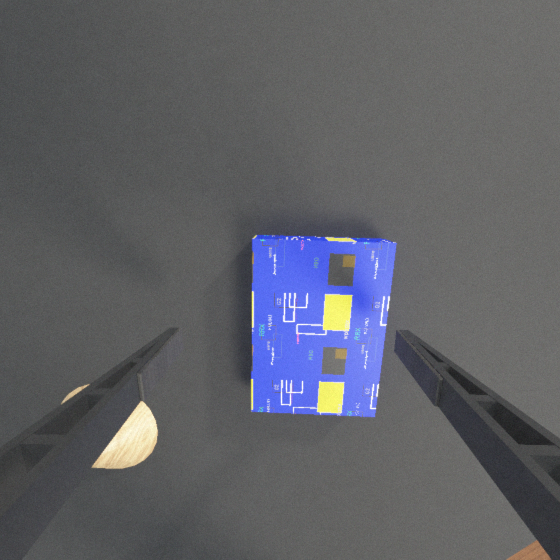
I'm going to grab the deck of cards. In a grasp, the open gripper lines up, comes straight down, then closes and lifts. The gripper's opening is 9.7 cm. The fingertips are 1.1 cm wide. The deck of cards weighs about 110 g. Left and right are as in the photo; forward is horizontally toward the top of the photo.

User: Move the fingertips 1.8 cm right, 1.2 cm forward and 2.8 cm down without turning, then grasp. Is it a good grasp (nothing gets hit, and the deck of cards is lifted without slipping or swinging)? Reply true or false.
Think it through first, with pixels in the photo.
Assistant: Open fingertips: (232, 295) and (413, 296)
Their height above the table: 1.1 cm
Way in: clear.
The fingers overlap it by 0.8 cm from their tips.
Width at the pads: 6.9 cm
Once gripped, the pads press on it head-on.
Weight: about 110 g
Center of mass: (316, 326), 1.9 cm horizontally from the middle of where it's gripped
The pads can hold that.
Answer: true
